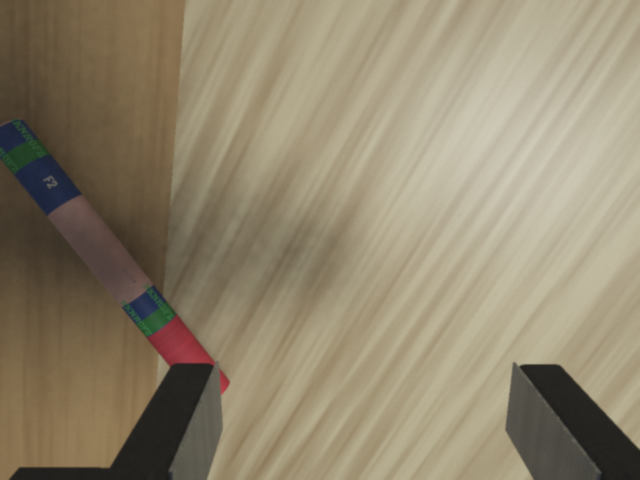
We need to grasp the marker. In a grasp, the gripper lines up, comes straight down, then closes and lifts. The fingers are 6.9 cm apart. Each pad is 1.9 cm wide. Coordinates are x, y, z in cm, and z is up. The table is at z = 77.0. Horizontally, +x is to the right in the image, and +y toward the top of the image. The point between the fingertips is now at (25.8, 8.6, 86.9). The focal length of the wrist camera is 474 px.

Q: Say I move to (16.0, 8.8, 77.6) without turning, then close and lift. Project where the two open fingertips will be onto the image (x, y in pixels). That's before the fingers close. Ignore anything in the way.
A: (38, 265) and (198, 265)

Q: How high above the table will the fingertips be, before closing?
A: 0.6 cm

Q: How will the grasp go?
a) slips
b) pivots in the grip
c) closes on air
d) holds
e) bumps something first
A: d
